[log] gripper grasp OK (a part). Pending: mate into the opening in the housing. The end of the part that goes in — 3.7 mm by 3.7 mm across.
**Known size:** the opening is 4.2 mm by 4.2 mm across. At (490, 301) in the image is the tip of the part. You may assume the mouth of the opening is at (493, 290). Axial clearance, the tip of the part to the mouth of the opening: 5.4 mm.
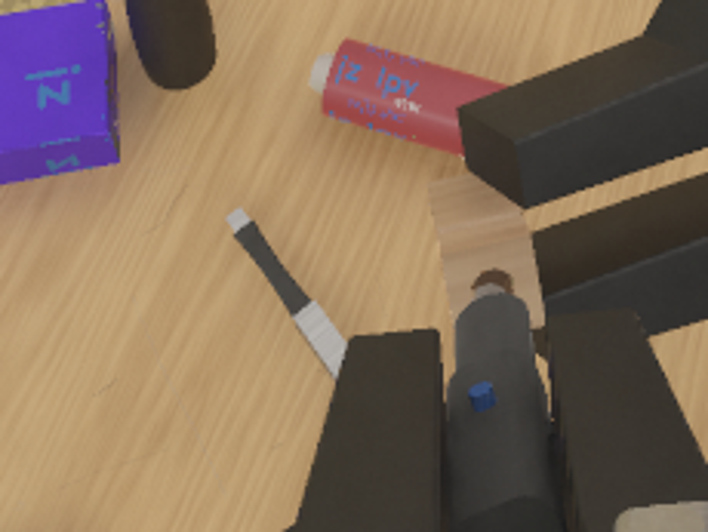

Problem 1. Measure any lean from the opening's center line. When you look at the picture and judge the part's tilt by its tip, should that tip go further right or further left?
The tip should go further left.

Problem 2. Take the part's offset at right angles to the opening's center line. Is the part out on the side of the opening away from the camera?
No

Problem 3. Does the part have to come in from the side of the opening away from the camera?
No

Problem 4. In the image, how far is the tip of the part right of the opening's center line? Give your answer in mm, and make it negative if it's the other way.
-1

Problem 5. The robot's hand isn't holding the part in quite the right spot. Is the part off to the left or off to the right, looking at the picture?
It's off to the left.

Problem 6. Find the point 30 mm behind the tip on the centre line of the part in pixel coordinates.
(502, 463)

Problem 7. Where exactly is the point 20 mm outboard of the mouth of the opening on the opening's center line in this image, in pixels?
(518, 380)

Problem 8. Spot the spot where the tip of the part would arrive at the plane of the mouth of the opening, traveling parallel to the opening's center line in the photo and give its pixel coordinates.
(484, 280)
